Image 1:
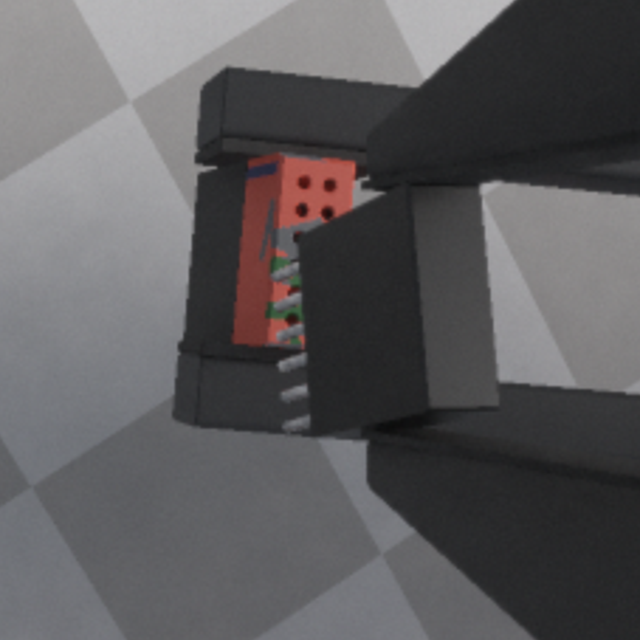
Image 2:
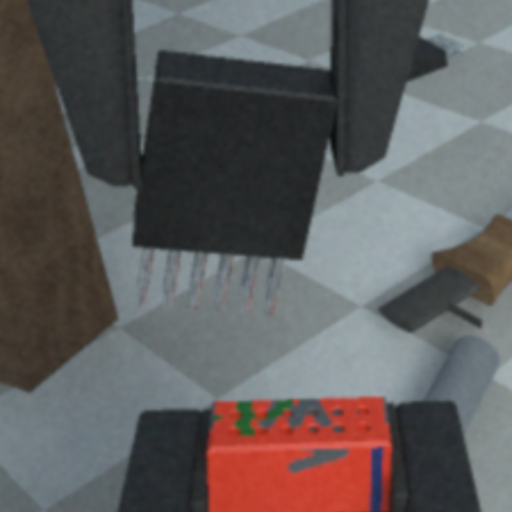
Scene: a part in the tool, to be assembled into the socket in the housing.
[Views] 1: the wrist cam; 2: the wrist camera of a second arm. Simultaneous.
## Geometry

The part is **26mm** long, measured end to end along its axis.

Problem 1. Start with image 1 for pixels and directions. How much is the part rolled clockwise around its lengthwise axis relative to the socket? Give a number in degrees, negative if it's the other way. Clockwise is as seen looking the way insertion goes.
-5.2
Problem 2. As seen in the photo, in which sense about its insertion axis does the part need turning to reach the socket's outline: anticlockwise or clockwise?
clockwise
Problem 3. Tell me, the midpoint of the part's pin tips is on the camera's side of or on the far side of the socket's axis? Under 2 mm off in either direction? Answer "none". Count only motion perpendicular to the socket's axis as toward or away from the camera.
Camera's side
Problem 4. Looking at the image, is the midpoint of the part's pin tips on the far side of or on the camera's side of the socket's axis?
Camera's side
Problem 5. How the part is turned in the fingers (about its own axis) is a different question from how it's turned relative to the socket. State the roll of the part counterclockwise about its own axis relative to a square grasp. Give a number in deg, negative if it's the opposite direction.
-0.3
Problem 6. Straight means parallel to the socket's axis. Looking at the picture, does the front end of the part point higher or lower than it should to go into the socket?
lower
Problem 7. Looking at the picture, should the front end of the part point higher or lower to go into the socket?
higher
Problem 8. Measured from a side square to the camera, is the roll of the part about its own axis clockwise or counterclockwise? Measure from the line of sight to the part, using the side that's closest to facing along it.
Clockwise
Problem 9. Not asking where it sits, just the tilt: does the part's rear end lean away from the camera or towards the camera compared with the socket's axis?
Away
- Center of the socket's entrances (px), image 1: [311, 252]
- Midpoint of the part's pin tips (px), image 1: [296, 351]
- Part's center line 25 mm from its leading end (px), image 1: [449, 297]
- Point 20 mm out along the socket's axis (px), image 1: [407, 244]
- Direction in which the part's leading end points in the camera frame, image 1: [-0.32, 0.17, 0.93]
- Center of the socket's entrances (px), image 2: [299, 420]
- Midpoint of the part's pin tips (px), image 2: [205, 300]
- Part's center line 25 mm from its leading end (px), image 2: [246, 80]
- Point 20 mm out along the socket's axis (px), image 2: [299, 248]
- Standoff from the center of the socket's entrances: 11.0 mm
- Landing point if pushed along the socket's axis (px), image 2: [209, 391]
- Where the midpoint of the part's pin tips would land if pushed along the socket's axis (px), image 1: [250, 348]
